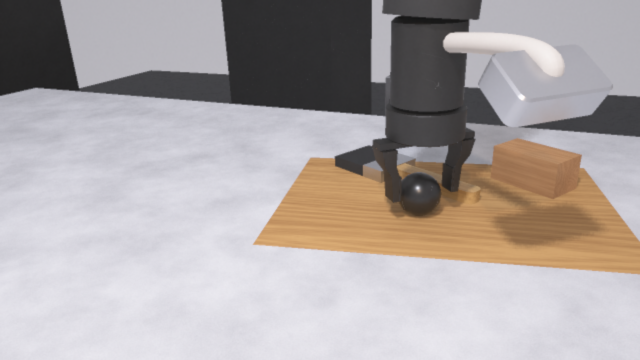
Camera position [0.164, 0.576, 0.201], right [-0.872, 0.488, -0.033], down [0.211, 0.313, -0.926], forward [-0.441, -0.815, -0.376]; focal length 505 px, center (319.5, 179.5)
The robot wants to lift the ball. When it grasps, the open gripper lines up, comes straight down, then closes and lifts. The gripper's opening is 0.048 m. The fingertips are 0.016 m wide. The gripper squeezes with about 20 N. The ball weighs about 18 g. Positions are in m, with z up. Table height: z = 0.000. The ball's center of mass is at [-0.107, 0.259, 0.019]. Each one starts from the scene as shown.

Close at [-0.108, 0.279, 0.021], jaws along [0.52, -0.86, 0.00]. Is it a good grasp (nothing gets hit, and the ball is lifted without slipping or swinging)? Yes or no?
No

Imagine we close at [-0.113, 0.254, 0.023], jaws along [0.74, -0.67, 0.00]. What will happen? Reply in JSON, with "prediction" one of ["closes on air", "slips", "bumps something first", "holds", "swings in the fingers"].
{"prediction": "holds"}

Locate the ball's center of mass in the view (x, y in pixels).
[418, 194]
